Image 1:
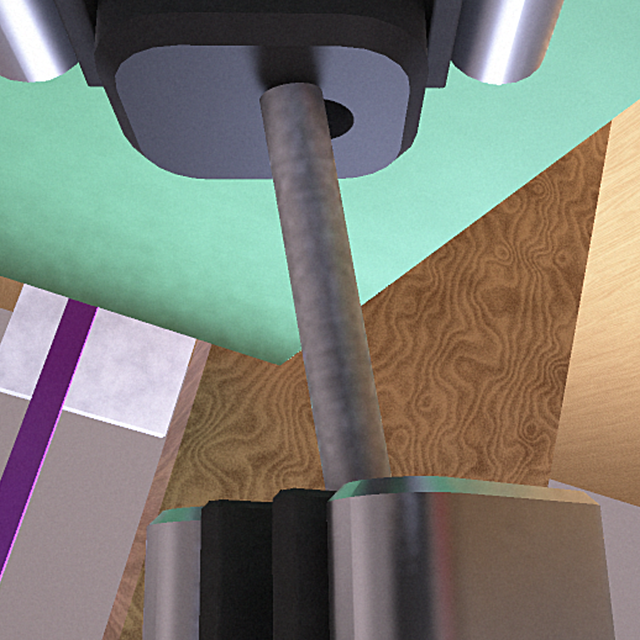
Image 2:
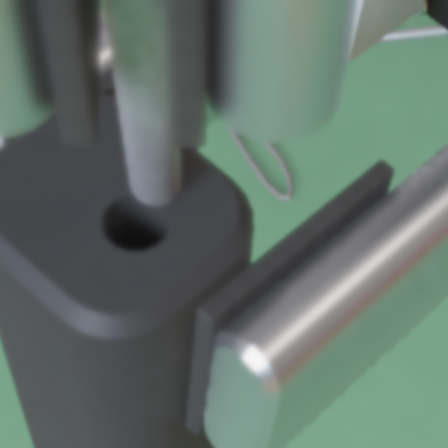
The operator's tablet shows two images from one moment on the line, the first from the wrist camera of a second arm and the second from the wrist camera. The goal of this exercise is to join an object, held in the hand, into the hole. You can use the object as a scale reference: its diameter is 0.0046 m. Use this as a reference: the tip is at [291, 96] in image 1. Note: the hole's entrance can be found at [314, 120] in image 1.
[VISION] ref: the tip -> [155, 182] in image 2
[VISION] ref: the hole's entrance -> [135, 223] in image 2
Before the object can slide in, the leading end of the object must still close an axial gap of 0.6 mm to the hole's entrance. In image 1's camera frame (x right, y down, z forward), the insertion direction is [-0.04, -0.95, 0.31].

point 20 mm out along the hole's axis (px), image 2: [123, 65]
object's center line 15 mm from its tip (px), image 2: [148, 102]
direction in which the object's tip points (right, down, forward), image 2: [-0.08, 0.18, 0.98]
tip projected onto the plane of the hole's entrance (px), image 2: [155, 186]
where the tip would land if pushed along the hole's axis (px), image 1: [291, 89]
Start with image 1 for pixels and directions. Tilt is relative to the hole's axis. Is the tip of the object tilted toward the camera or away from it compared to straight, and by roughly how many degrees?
Toward the camera, 10°
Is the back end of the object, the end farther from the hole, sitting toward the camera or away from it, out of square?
Away from it
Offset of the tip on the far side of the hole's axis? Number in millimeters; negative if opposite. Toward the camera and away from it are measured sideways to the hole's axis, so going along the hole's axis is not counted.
-4
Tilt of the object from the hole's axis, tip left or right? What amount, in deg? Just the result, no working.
9° left
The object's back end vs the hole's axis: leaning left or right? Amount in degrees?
9° right
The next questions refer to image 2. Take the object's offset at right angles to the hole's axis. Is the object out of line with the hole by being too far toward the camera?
No
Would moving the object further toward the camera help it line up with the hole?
Yes
